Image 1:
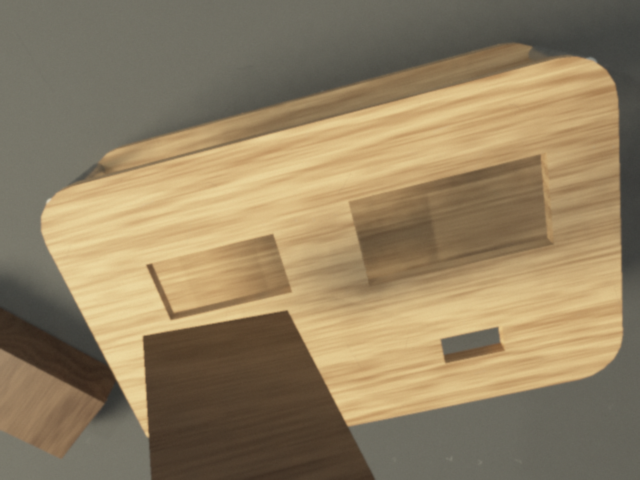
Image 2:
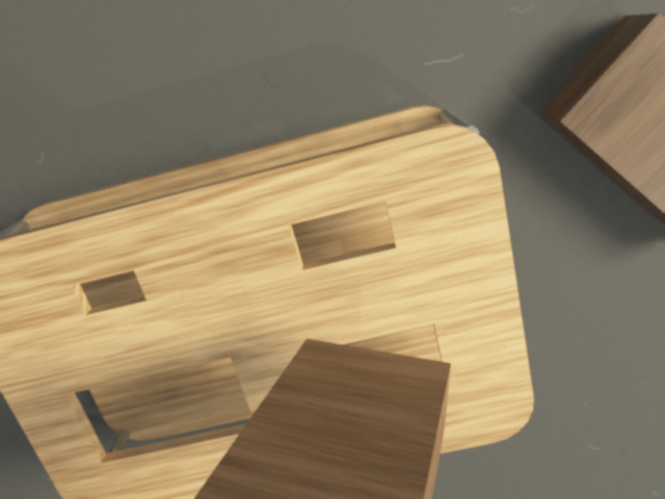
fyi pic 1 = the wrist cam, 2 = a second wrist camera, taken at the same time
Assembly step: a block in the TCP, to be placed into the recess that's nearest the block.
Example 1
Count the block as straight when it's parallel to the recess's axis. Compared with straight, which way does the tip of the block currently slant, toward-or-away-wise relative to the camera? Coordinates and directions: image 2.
Away from the camera
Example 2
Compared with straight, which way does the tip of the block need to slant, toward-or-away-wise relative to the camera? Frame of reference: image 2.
Toward the camera
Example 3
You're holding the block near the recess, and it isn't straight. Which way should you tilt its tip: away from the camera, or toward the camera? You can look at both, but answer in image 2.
toward
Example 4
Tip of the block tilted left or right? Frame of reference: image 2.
Right
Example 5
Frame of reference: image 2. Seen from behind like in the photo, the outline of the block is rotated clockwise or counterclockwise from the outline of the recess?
clockwise
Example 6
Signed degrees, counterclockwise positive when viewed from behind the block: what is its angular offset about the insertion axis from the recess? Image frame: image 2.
-15
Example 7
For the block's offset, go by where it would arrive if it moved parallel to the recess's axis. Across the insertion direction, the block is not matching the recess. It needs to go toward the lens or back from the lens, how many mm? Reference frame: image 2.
Back from the lens, 11.1 mm.
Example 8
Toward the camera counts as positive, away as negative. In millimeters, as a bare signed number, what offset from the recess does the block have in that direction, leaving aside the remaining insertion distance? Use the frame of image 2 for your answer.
11.1
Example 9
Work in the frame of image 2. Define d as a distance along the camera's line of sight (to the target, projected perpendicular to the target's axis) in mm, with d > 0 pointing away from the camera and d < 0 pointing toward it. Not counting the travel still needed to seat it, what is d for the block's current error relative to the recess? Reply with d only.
-11.1
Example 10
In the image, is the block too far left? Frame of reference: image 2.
Yes
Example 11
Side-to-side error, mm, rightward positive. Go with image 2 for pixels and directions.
-1.3 mm
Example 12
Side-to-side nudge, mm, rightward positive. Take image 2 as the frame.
1.3 mm
